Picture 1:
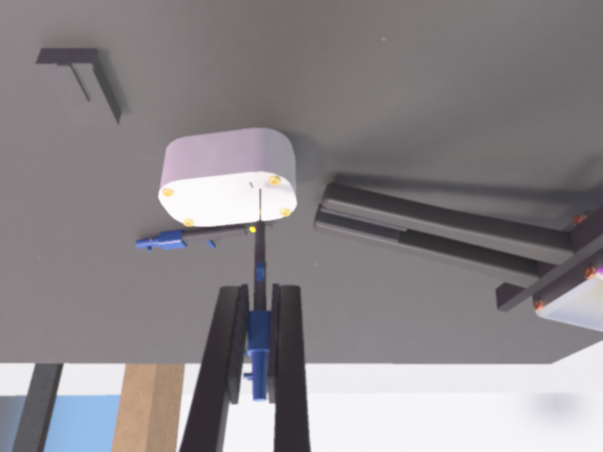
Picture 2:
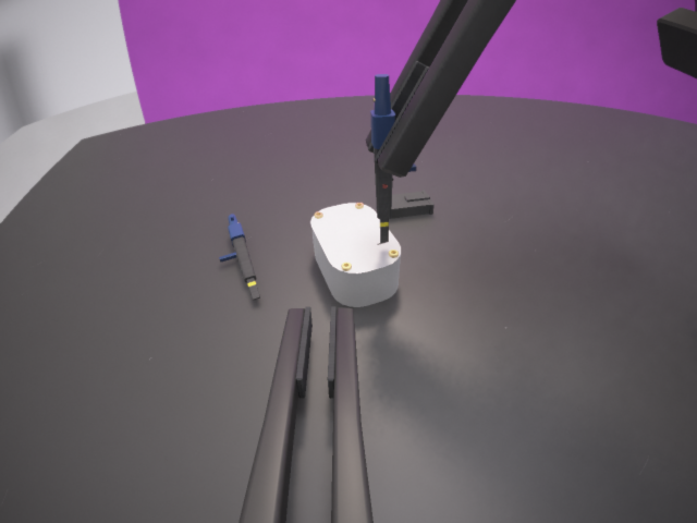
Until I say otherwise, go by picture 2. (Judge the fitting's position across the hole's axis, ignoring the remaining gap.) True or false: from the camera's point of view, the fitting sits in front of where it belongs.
True

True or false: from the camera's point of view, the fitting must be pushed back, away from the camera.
True

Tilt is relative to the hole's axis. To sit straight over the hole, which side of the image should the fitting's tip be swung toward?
Left

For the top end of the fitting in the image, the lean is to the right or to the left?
left

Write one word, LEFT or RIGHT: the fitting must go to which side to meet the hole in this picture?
LEFT

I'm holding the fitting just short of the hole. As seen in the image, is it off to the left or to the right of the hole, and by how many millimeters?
To the right, 1 mm

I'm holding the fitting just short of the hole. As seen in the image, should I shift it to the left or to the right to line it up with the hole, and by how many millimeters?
To the left, 1 mm
